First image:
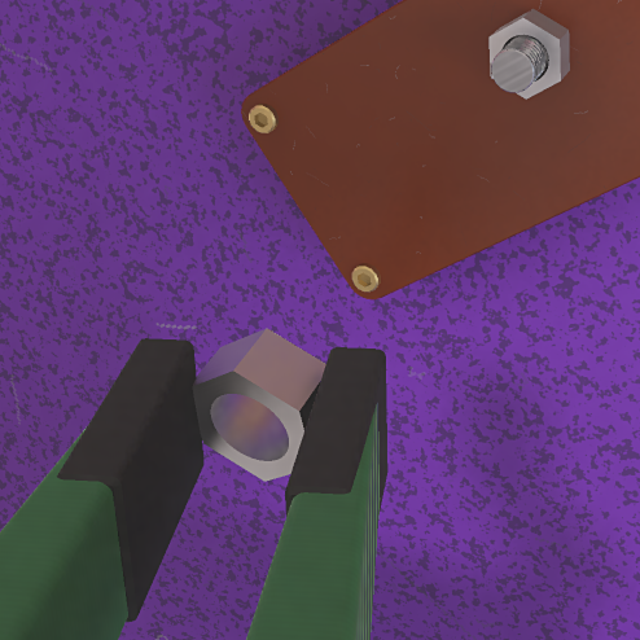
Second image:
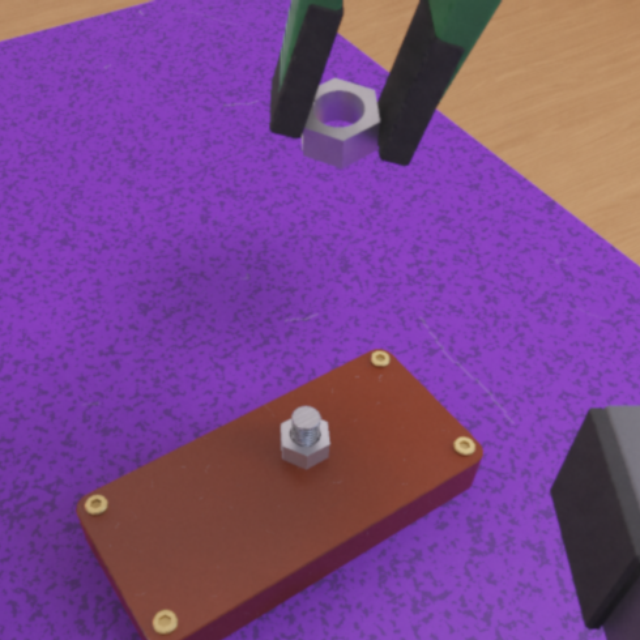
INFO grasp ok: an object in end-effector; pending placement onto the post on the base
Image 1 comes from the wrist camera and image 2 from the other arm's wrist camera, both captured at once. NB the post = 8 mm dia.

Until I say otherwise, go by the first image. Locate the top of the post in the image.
[512, 71]
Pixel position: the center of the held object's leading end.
[282, 382]
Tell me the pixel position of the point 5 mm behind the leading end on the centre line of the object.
[258, 415]
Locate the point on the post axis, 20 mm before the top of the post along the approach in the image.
[475, 108]
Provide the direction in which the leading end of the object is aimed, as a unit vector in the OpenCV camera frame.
[0.36, -0.52, 0.78]
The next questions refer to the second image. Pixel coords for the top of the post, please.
[306, 417]
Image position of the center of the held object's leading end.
[338, 138]
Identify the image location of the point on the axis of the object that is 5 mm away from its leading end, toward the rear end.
[338, 116]
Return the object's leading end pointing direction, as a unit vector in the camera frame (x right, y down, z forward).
[0.04, 0.47, 0.88]
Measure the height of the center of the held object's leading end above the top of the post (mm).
89.8 mm
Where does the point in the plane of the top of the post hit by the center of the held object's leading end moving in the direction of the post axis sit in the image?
[315, 436]
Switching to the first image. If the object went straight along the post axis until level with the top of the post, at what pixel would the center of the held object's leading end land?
[524, 108]
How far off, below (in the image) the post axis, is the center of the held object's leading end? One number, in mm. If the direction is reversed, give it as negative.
+6.3
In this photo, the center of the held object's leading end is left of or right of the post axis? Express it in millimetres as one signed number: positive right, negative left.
+2.2
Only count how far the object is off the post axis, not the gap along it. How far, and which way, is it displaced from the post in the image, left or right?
2.2 mm right
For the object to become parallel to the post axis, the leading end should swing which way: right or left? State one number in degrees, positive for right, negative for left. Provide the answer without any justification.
-3
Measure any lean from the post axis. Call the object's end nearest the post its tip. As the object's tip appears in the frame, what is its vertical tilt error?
Tip tilted up
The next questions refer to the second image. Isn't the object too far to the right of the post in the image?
Yes
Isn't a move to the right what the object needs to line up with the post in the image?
No
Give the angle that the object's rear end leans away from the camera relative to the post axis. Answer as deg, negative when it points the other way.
-11
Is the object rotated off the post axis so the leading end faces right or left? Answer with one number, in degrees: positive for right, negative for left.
+2
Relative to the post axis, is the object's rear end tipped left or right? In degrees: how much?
Left, 2°
